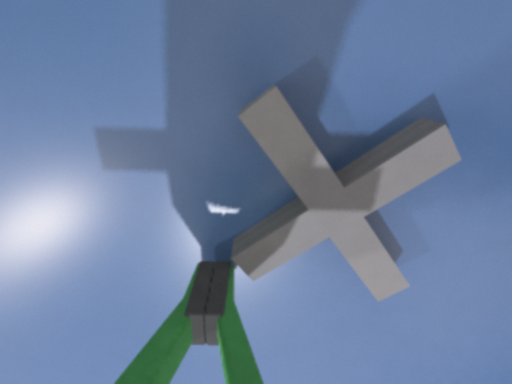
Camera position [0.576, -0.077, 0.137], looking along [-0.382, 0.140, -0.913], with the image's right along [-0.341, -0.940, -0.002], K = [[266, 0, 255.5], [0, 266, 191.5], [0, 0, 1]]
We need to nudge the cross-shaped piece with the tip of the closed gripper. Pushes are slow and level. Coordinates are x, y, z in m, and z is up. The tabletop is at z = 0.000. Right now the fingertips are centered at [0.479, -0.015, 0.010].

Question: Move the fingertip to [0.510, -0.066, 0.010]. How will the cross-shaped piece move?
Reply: It slides, and turns clockwise by about 15° (seen from above).
